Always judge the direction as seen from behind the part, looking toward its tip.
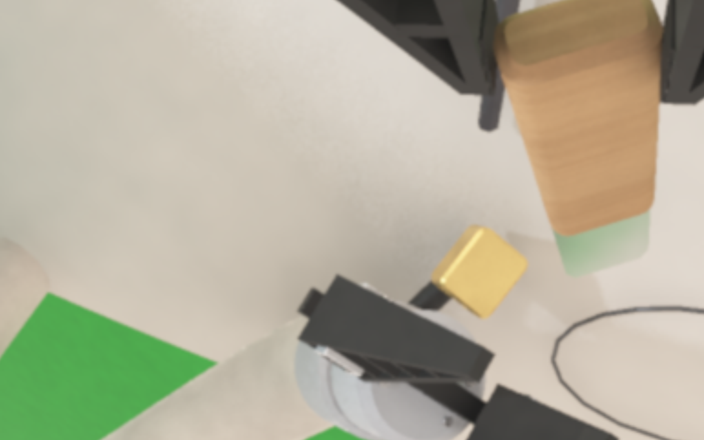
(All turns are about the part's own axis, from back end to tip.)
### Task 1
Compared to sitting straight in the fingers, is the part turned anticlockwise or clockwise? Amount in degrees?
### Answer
20 deg anticlockwise
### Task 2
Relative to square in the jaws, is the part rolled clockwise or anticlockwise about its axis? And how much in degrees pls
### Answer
20 deg anticlockwise
